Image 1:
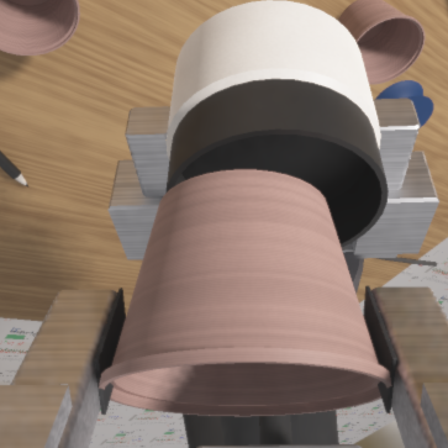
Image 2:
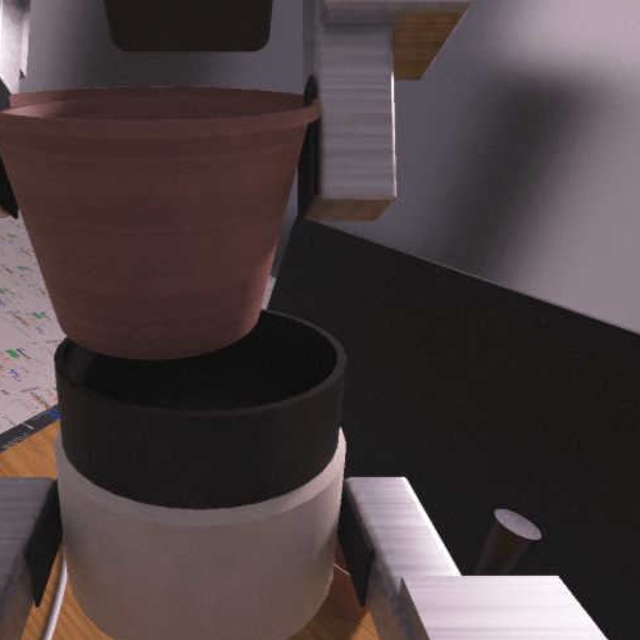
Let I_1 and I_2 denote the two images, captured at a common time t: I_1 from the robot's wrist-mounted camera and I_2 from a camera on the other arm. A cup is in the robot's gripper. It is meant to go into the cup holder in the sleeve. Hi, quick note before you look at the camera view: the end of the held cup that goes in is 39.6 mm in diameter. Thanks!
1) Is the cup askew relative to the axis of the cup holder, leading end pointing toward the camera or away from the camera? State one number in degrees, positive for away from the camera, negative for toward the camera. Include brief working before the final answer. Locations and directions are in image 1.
Leading end at [242, 214]
30 mm back along its center line: [244, 346]
If it were straight, that would be at [243, 340]
The difference has a component of 8.3 px away from the camera
At about 2.02 px/mm, that's 8.3 / 2.02 = 4.1 mm
Its tail end leans asin(4.1 / 30) = 8° that way, so its leading end points toward the camera
Answer: -8

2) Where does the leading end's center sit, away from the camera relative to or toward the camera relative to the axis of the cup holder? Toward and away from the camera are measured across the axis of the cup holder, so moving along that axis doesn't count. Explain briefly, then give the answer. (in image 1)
Image 1: leading end at [242, 214], cup holder at [275, 205]
Image 2: leading end at [159, 308], cup holder at [200, 346]
Let g be the gap along the axis, d the offset away from image 1's camera, and s the offset to the right in image 1
s ≈ -8.0 mm
In image 1 it looks 1.5 mm out along the axis: 0.81 g + 0.58 d + 0.02 s = 1.5
In image 2 it looks 7.6 mm out along the axis: 0.93 g - 0.37 d = 7.6
Solving: g = 6.0 mm, d = -5.5 mm
Answer: toward
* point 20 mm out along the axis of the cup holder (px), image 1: [280, 278]
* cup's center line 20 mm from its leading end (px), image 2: [156, 210]
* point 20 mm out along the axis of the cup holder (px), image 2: [200, 244]
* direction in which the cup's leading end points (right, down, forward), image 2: [0.00, 0.89, 0.46]
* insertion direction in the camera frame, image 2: [0.00, 0.94, 0.34]
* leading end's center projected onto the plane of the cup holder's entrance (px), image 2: [160, 336]
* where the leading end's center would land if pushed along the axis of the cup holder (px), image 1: [242, 193]
